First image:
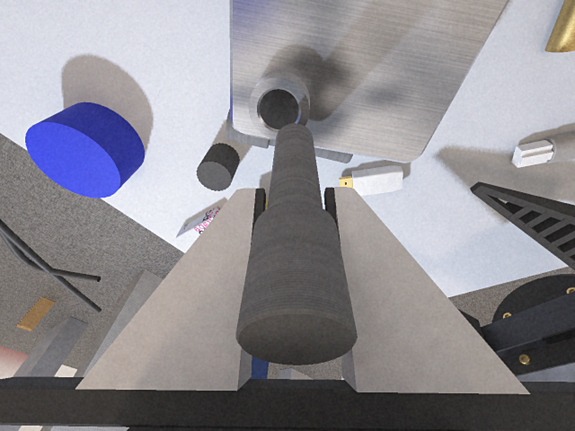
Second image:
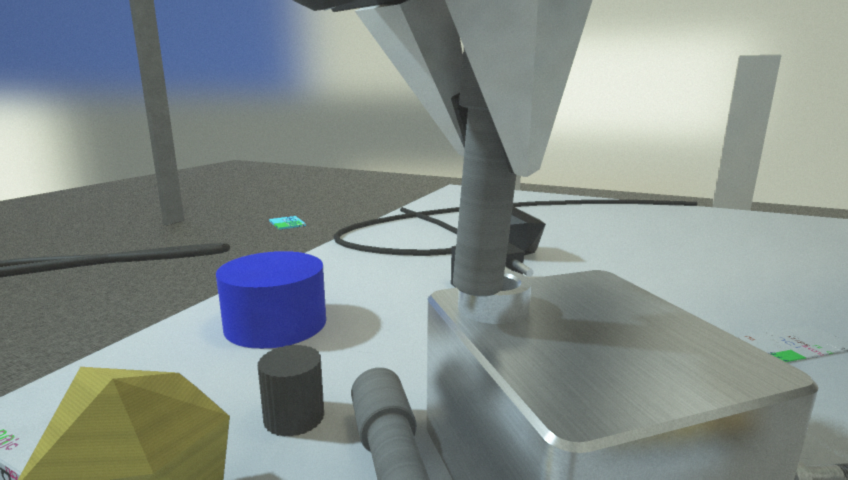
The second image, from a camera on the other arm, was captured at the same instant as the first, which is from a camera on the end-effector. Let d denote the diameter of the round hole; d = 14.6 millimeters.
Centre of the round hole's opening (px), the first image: (278, 111)
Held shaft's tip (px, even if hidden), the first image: (294, 140)
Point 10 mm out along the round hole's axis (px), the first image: (275, 122)
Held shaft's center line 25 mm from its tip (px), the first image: (294, 175)
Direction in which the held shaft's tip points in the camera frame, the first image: [0.02, -0.65, 0.76]
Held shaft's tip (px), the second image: (477, 287)
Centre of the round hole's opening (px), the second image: (494, 280)
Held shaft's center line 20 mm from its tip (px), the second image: (484, 221)
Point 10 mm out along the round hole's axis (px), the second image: (496, 250)
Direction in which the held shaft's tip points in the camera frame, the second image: [-0.06, 0.94, 0.33]
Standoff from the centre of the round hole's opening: 2.1 mm
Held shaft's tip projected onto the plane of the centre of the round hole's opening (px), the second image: (477, 293)
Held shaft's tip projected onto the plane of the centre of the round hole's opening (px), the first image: (294, 138)
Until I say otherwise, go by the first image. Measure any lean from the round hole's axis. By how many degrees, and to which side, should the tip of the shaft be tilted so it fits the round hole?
3° to the right
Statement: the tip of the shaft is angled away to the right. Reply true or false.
false
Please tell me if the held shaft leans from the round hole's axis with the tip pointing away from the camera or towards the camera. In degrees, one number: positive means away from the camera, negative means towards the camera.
2
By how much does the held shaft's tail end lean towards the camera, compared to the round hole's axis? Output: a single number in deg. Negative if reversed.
2
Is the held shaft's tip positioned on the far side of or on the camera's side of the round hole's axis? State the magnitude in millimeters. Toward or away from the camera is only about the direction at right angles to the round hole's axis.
9.1 mm to the far side
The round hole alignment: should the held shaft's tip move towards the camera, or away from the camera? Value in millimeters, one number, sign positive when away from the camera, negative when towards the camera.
-9.1
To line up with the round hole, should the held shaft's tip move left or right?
Left
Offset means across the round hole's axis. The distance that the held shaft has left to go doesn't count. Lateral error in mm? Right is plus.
7.7 mm
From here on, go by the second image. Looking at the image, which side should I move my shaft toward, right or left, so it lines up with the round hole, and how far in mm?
Right, 5.1 mm
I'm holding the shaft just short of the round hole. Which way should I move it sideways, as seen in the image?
Right.
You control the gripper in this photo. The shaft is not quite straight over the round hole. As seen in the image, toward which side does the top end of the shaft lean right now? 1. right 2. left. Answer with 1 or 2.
1
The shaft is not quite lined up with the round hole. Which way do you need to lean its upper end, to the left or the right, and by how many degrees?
To the left, 3°
